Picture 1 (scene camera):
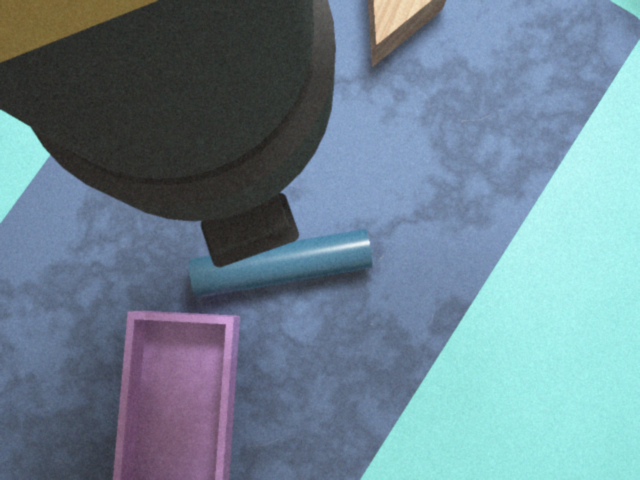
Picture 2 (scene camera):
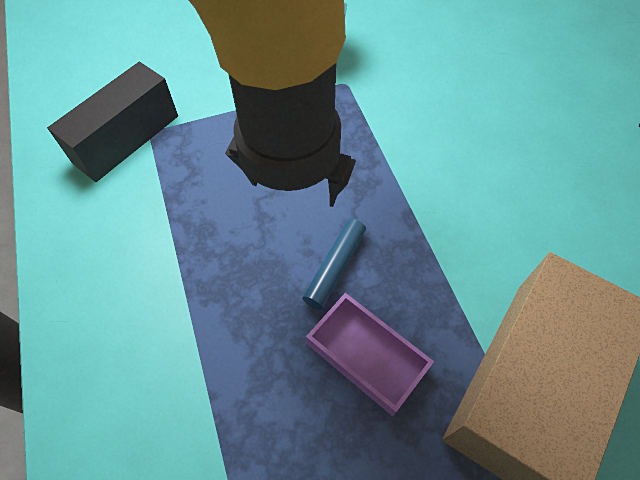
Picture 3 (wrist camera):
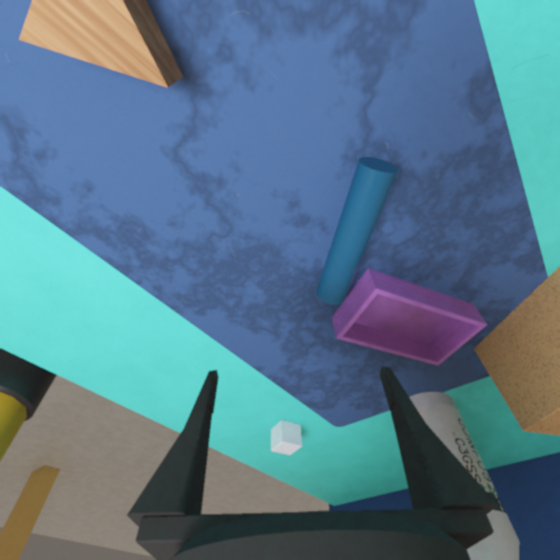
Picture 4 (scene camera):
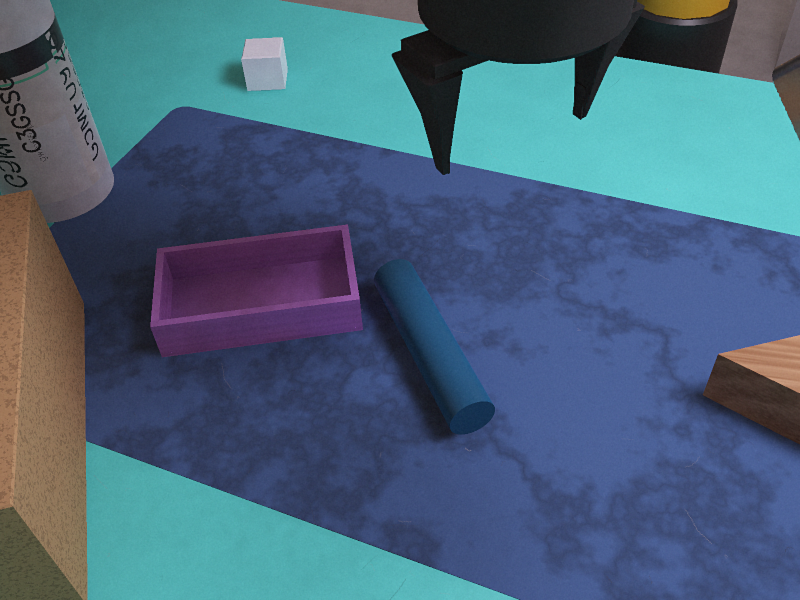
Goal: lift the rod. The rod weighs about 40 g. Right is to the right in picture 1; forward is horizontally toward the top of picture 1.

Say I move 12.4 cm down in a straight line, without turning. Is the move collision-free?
No
